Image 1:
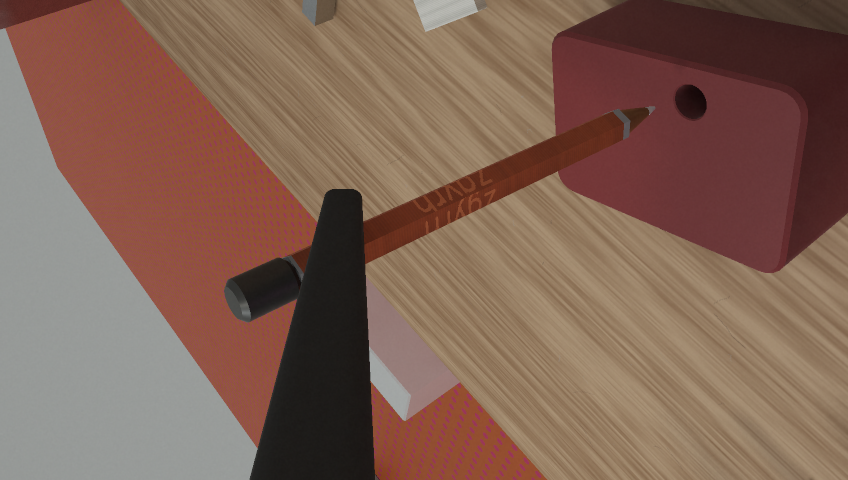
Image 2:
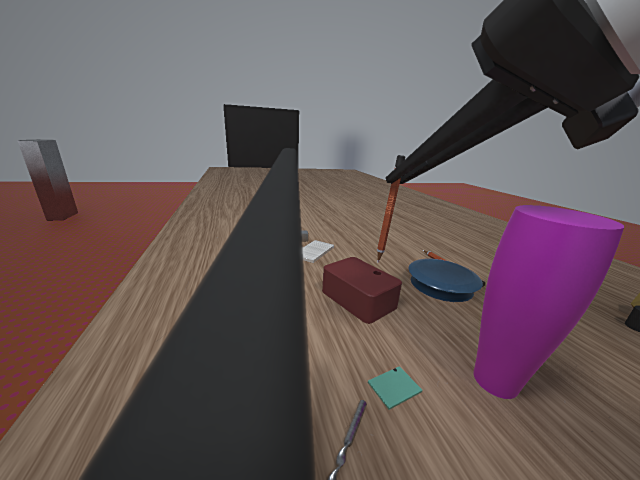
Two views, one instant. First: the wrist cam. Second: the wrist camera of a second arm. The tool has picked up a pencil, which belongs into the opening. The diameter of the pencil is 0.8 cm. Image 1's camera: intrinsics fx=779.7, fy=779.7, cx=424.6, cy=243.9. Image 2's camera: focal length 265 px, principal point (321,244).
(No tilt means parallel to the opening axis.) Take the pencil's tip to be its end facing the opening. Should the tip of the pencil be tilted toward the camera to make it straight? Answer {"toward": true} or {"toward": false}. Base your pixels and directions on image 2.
{"toward": false}

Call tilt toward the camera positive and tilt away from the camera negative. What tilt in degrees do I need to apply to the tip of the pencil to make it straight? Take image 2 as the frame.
-4°

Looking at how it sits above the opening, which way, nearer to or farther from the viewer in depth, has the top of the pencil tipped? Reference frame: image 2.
Away from the viewer

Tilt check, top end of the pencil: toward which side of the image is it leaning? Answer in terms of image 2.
Right

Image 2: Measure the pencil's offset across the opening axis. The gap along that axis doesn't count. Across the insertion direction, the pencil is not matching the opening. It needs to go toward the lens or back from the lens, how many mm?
Toward the lens, 3.2 mm.

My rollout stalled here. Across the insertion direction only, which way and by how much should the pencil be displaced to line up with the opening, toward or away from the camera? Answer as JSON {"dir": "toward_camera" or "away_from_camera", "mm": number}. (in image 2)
{"dir": "toward_camera", "mm": 3.2}

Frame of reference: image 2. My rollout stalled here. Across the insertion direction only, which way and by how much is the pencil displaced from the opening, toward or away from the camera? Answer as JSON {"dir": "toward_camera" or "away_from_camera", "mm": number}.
{"dir": "away_from_camera", "mm": 3.2}

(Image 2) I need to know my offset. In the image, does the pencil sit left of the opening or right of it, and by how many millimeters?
Left of it, 0.8 mm

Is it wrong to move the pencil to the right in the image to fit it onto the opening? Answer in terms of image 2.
No
